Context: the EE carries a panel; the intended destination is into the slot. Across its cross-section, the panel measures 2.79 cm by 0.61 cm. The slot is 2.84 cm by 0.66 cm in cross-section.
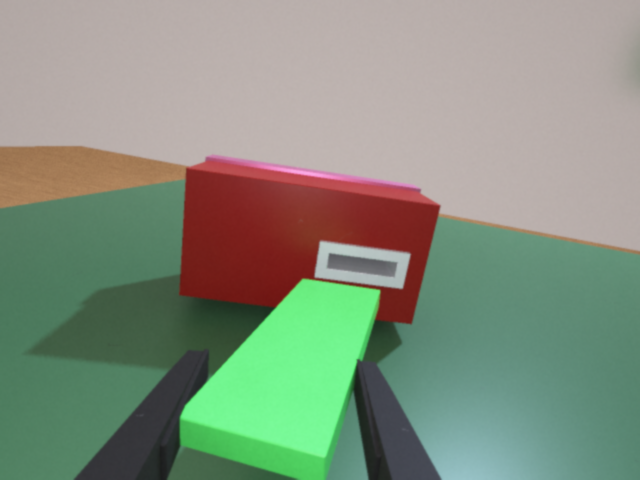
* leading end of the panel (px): (340, 292)
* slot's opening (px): (362, 265)
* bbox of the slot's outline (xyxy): [326, 253, 397, 277]
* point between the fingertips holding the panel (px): (282, 367)
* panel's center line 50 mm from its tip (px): (293, 371)
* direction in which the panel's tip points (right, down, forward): [0.27, -0.23, 0.93]
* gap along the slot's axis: 21.1 mm
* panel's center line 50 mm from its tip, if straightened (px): (357, 383)
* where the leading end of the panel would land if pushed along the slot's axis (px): (336, 270)
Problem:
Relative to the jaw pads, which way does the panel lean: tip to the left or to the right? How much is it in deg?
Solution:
right, 17°
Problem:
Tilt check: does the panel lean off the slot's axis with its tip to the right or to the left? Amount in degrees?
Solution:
right, 16°
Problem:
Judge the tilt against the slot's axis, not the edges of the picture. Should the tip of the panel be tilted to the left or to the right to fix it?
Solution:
The tip should be tilted to the left.
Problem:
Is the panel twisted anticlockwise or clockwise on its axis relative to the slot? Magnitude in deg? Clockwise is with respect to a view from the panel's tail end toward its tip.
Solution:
anticlockwise, 6°
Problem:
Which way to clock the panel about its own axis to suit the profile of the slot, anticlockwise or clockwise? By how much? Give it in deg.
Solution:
clockwise, 6°
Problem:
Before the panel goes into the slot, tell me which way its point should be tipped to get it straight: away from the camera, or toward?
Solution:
Toward
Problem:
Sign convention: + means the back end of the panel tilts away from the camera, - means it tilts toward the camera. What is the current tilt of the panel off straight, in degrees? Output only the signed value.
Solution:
-7
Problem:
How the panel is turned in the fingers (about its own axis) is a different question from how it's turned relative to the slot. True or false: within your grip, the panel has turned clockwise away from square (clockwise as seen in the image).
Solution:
False
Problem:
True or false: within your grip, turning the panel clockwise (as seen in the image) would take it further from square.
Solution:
False
